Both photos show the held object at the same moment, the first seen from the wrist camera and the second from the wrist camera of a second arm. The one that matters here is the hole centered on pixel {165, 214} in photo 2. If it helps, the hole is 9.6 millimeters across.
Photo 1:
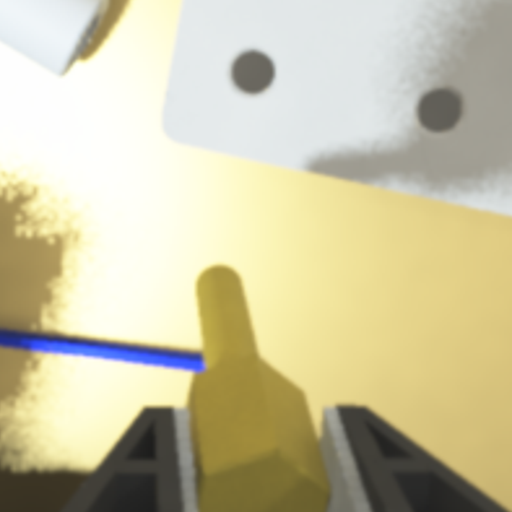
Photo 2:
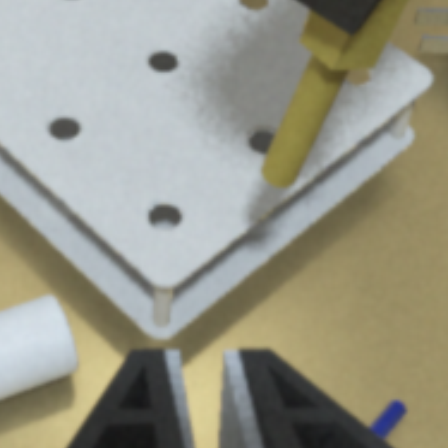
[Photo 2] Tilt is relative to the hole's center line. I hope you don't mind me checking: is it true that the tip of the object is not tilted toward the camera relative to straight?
No

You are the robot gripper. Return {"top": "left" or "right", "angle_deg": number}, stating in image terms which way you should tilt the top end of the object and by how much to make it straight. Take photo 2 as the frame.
{"top": "left", "angle_deg": 9.8}

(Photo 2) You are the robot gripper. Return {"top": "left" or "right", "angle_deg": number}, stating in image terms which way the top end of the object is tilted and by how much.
{"top": "right", "angle_deg": 9.8}

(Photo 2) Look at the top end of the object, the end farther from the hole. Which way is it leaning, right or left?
Right

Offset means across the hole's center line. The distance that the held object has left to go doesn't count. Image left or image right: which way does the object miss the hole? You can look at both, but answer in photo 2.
Image right

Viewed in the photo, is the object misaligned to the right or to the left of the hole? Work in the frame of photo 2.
Right

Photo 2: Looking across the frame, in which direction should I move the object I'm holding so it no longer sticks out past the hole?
To the left.

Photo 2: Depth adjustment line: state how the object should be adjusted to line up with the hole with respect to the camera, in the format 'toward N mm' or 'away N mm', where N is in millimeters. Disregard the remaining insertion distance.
away 19 mm
